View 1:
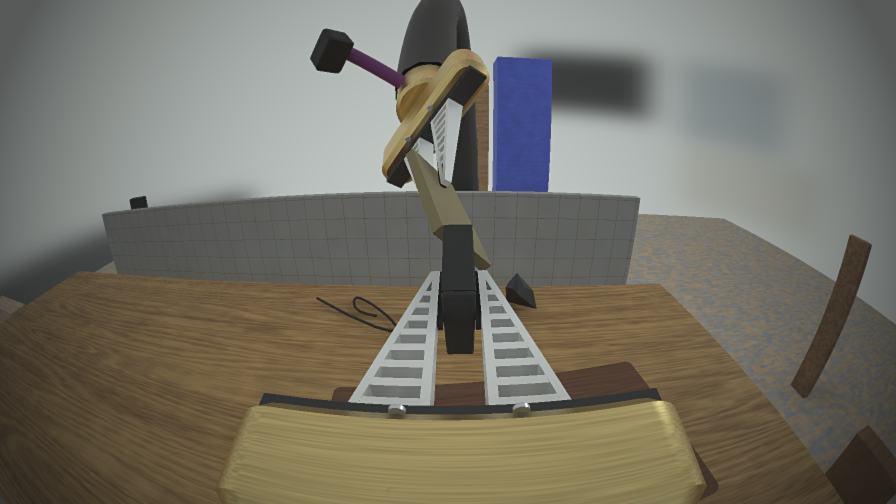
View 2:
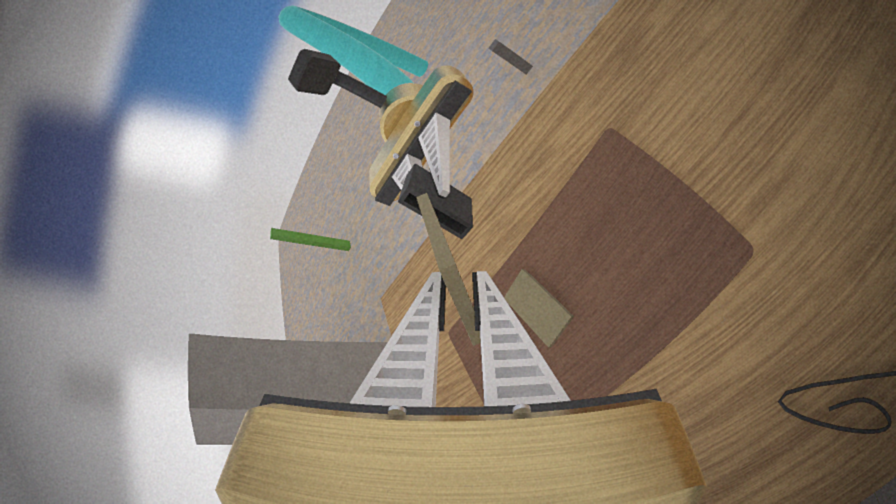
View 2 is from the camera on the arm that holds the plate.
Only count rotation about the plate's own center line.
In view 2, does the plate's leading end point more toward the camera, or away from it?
away

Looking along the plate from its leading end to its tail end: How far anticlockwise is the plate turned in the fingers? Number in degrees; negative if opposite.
-18

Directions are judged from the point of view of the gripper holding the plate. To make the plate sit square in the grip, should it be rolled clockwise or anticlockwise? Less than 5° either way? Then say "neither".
clockwise

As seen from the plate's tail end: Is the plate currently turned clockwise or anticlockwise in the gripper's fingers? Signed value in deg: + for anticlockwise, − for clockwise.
18
